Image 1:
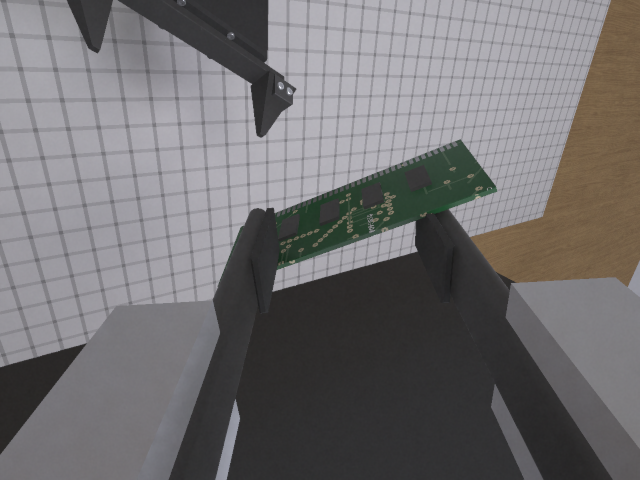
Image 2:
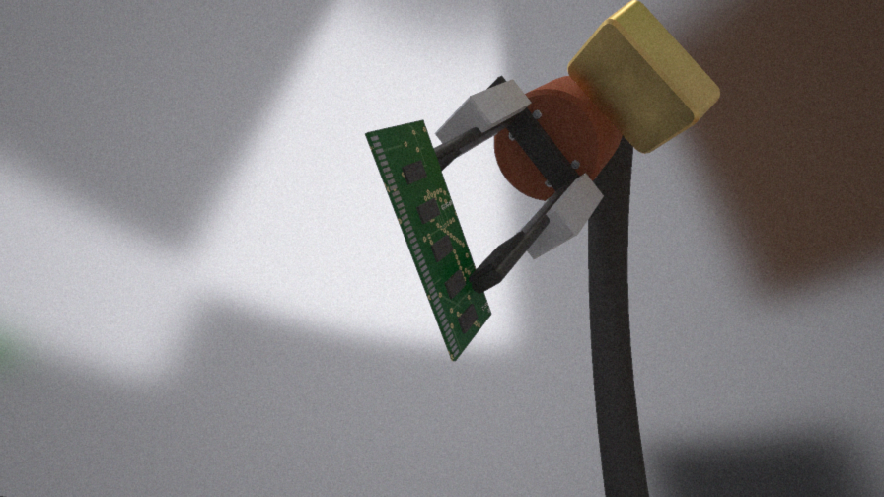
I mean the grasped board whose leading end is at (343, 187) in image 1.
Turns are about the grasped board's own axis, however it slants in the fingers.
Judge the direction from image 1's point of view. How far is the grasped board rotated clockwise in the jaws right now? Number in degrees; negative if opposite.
-20.6
